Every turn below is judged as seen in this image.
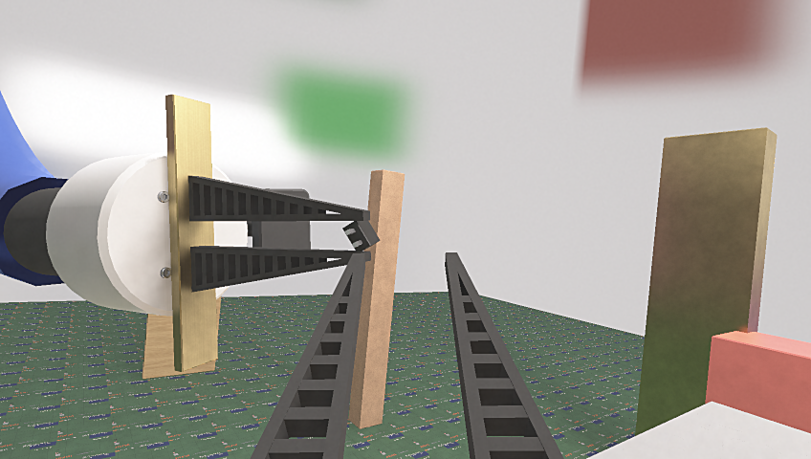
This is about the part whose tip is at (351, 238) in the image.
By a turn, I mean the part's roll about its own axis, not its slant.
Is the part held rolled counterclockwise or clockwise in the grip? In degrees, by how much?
counterclockwise, 30°

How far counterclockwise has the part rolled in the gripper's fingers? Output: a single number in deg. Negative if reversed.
30
